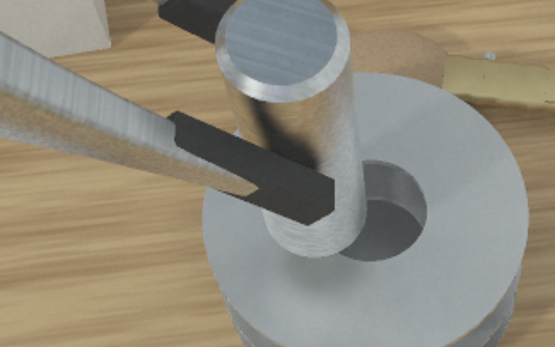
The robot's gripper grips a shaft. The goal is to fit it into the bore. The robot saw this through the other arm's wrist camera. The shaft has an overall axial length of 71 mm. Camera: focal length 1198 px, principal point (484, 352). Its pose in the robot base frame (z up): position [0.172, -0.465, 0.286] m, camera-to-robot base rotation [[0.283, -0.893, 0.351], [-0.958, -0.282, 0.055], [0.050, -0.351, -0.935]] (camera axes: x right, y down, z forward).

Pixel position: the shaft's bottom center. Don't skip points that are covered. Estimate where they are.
(316, 213)
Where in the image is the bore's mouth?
(370, 209)
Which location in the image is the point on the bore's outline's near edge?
(377, 261)
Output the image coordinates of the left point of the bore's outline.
(313, 216)
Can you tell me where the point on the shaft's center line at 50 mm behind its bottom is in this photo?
(294, 100)
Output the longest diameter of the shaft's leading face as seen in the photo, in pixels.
84 px
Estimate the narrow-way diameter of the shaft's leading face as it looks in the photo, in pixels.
76 px
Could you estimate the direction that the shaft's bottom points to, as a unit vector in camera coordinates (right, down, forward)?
[-0.05, 0.30, 0.95]
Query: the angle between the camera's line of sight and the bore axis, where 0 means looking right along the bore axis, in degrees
27.4°
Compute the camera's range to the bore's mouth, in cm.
28.2 cm
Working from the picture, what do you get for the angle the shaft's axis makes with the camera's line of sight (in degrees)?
24.6°
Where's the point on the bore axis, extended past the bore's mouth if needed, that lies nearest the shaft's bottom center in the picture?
(368, 187)
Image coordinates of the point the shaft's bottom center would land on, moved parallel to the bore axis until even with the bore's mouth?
(320, 235)
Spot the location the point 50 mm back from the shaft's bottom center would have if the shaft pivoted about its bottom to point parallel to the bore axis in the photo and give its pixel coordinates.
(294, 87)
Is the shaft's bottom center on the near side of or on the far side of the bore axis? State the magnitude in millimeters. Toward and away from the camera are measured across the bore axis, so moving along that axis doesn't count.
near side, 5.0 mm
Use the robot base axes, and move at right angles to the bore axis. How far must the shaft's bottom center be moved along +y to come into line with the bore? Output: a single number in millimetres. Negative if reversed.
-8.9
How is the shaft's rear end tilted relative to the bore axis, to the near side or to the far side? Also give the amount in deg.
near side, 3.0°
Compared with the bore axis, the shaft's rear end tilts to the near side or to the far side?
near side
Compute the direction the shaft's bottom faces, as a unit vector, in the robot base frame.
[0.05, 0.02, -1.00]
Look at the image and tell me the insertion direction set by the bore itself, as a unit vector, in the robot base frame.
[0.00, 0.00, -1.00]
